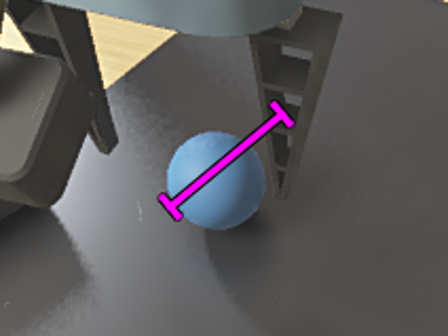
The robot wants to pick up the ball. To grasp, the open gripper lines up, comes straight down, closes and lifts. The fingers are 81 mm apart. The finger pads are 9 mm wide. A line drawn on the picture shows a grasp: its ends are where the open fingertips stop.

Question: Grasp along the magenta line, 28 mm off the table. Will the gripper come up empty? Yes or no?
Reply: No
